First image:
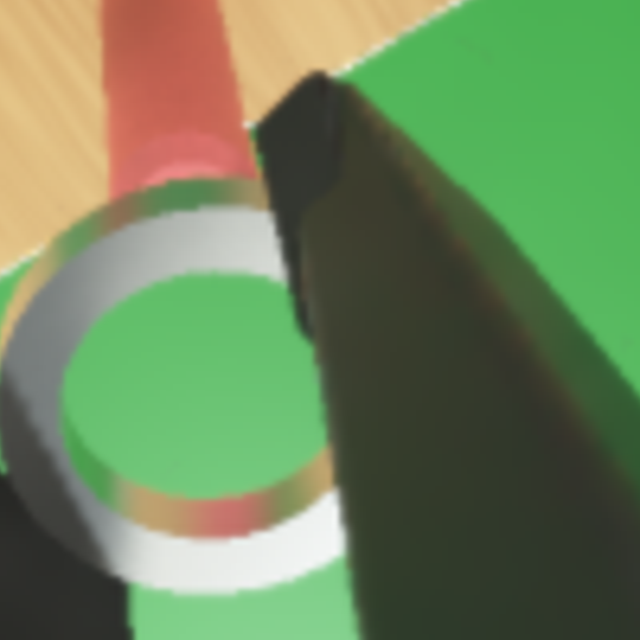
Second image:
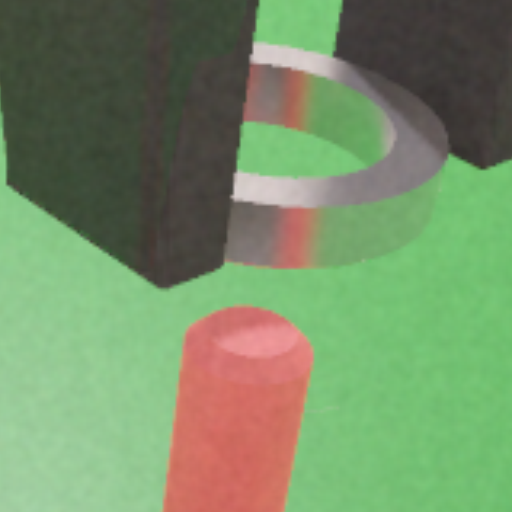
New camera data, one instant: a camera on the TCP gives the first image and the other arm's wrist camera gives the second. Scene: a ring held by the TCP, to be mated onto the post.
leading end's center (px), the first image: (210, 371)
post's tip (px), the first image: (187, 211)
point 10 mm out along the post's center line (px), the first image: (196, 275)
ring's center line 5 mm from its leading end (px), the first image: (215, 408)
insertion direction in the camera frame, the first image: [0.00, -0.44, 0.90]
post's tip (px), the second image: (251, 330)
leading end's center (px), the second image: (257, 177)
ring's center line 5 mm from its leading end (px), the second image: (266, 119)
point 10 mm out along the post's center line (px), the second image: (268, 221)
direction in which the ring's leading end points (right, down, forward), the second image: [-0.11, 0.77, 0.63]
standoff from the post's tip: 10.0 mm
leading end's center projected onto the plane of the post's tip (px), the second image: (241, 284)
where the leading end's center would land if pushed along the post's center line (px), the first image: (201, 302)
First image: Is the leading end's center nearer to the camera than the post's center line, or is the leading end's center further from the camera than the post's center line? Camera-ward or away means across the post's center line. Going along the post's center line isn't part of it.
further
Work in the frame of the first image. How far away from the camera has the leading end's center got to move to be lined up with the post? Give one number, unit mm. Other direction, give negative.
-7.2
